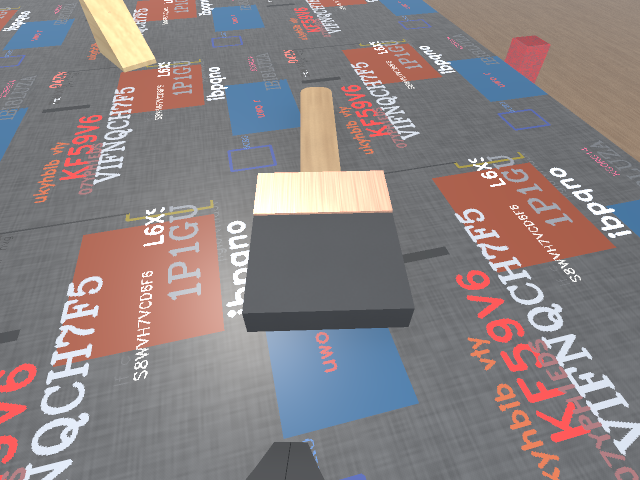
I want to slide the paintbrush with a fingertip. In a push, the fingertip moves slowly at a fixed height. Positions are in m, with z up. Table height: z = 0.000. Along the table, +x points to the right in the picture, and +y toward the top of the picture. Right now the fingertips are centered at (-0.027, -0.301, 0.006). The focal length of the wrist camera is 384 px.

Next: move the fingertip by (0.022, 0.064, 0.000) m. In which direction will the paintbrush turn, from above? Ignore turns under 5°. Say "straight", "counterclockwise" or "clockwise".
counterclockwise

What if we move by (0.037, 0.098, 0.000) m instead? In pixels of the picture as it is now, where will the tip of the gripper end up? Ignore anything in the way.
(386, 202)

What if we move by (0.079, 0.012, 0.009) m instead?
(586, 393)

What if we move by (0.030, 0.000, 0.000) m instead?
(404, 450)
